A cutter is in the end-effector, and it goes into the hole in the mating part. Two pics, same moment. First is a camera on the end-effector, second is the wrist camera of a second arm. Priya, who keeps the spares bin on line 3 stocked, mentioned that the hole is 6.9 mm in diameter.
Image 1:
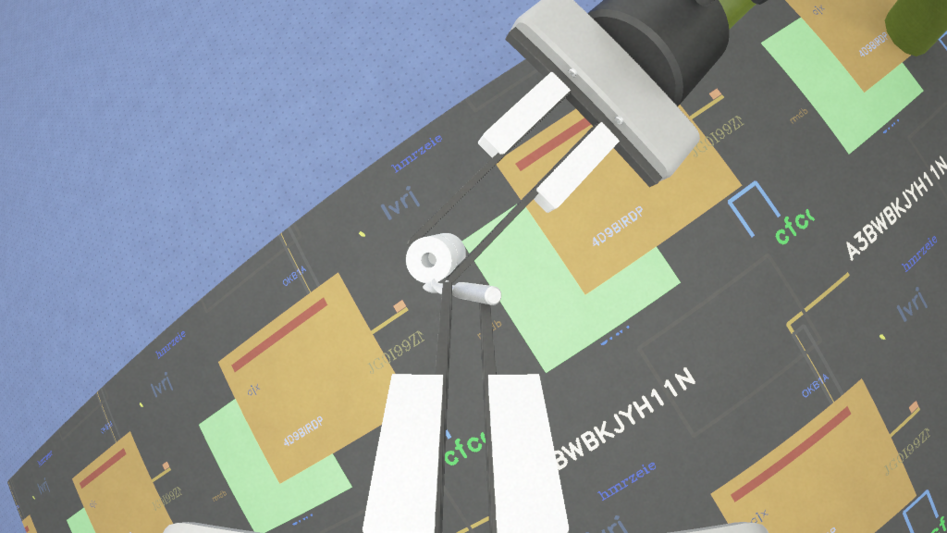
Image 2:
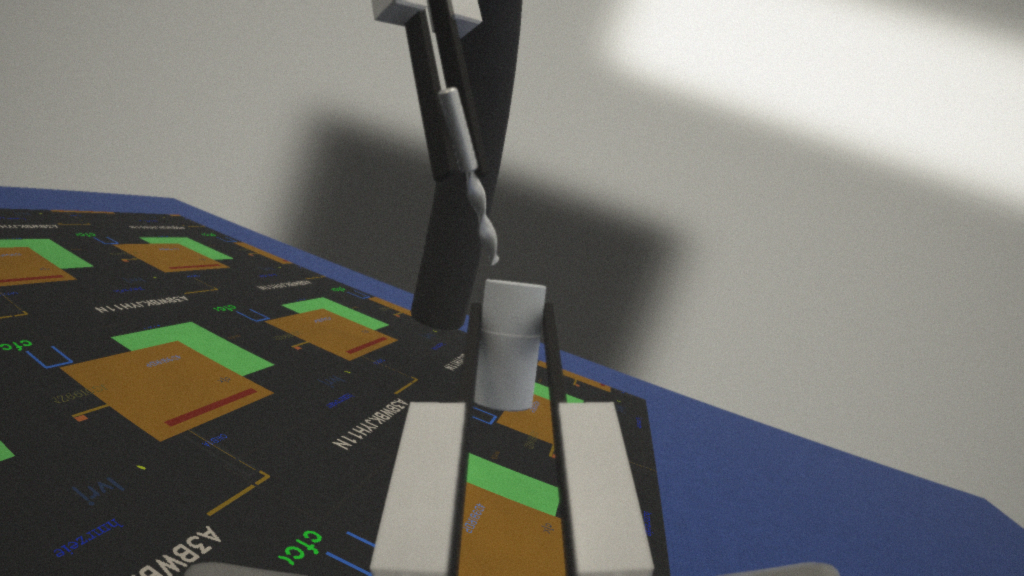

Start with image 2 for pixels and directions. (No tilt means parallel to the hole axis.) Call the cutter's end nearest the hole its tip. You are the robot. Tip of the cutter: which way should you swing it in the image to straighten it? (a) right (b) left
b
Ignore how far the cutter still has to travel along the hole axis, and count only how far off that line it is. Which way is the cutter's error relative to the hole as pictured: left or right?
Left
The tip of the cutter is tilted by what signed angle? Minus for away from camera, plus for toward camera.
-27°
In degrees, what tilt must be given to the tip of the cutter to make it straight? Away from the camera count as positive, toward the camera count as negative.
-27°
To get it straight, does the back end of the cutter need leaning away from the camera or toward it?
Away from the camera
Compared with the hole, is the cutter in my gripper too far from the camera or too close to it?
It's too far from the camera.
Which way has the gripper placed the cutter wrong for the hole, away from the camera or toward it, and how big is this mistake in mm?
Away from the camera, 6 mm.
